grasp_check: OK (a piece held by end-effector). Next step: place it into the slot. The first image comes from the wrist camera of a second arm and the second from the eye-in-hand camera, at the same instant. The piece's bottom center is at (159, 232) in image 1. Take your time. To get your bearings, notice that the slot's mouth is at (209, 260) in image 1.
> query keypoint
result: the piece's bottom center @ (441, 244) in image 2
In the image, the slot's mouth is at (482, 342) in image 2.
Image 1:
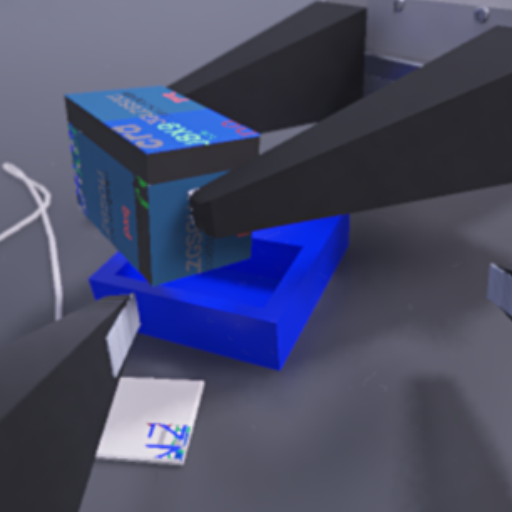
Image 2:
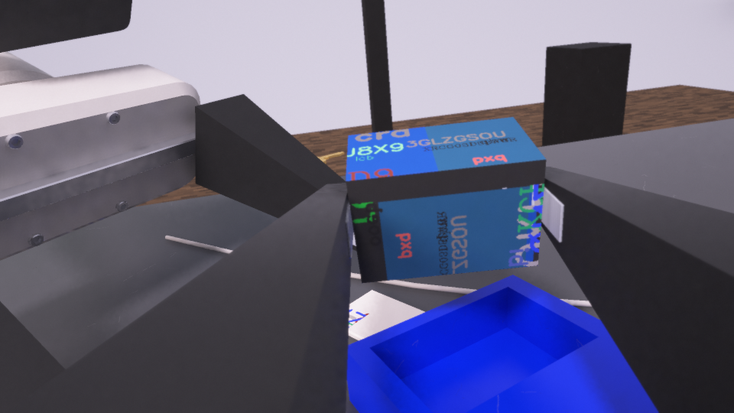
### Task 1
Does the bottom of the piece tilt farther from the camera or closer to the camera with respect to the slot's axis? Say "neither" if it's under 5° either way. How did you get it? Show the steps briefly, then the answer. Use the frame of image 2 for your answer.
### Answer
If it were straight, the piece would be seen about 64° from end-on
It's seen about 54° from end-on
Its top leans 64 - 54 = 10° closer to the camera, so its bottom points farther from the camera
So: farther
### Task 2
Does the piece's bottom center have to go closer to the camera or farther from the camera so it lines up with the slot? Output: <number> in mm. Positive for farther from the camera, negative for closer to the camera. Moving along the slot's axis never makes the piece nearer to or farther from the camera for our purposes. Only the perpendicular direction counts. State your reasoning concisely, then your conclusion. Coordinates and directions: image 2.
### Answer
Image 2: bottom at (441, 244), slot at (482, 342)
Image 1: bottom at (159, 232), slot at (209, 260)
Let g be the gap along the axis, d the offset away from image 2's camera, and s the offset to the right in image 2
s ≈ -11.8 mm
In image 2 it looks 29.3 mm out along the axis: 0.8 g + 0.6 d + 0.03 s = 29.3
In image 1 it looks -13.4 mm across the axis (right is positive): -0.96 d - 0.3 s = -13.4
Solving: g = 23.8 mm, d = 17.6 mm
So: -17.6
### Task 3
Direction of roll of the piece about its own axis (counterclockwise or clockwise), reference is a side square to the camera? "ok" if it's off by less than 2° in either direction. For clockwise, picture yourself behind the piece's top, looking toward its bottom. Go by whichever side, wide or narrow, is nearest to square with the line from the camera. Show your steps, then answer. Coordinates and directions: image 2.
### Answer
Across its bottom, its midline runs from (361, 253) to (522, 236)
Square to the camera, that would run from (362, 247) to (524, 242)
So it's rolled about 7° counterclockwise
So: counterclockwise
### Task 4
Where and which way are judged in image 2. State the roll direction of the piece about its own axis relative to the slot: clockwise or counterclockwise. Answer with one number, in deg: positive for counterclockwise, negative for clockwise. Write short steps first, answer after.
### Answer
Across its bottom, its midline runs from (361, 253) to (522, 236)
Matched to the slot, that would run from (373, 277) to (501, 216)
So it's rolled about 30° clockwise
So: -30
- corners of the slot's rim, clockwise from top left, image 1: (113, 274), (167, 223), (303, 246), (263, 308)
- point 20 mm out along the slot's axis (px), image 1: (201, 210)
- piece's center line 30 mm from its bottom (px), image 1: (156, 130)
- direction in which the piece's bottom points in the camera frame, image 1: [-0.06, 0.81, 0.58]
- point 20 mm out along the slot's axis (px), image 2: (482, 283)
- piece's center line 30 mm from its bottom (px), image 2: (437, 160)
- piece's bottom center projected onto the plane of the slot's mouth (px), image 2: (443, 308)
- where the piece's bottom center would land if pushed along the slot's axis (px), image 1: (173, 294)
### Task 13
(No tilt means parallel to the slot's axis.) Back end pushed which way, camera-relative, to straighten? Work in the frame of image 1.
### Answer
Toward the camera.
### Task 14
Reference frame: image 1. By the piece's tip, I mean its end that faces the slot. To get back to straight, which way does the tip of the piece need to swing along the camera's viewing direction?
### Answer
Away from the camera
